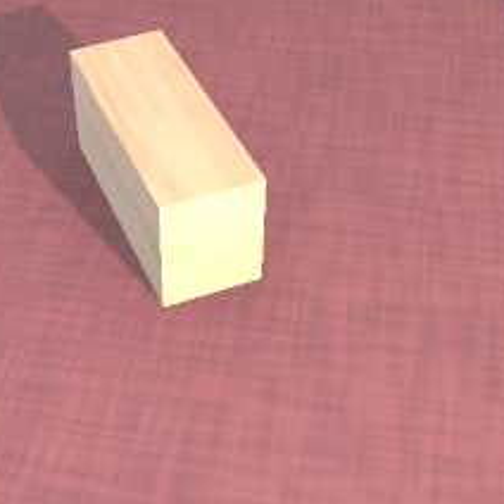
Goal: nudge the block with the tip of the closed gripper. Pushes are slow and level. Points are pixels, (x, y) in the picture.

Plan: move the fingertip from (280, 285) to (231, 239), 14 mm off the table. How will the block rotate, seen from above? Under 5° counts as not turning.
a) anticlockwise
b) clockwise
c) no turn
c
